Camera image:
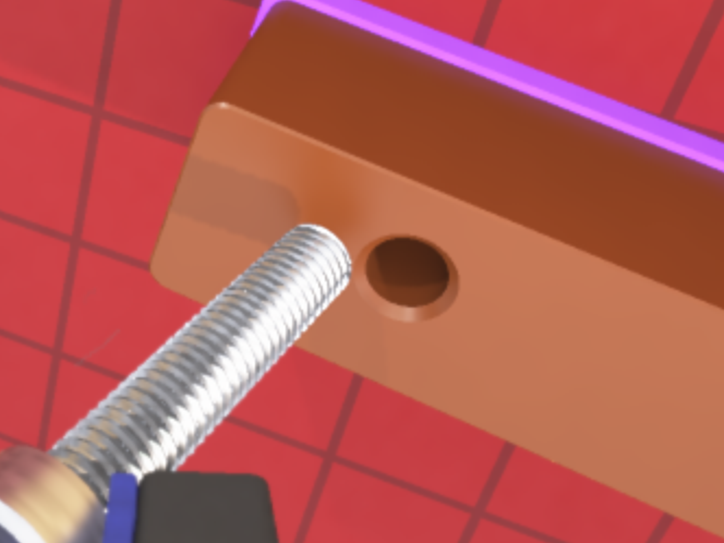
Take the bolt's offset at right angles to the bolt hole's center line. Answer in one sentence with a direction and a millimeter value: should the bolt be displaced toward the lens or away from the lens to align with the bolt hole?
It should be displaced 2.5 mm away from the lens.
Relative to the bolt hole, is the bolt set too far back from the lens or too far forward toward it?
Too far forward toward the lens, 2.5 mm.
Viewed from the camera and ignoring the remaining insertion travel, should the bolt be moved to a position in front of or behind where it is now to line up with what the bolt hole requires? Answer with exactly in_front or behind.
behind
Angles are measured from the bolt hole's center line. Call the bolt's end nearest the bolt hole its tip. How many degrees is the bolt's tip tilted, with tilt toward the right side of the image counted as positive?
17°
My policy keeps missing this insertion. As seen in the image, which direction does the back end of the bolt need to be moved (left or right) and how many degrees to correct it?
Right, 17 degrees
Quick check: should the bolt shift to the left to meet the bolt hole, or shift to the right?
It should shift to the right.
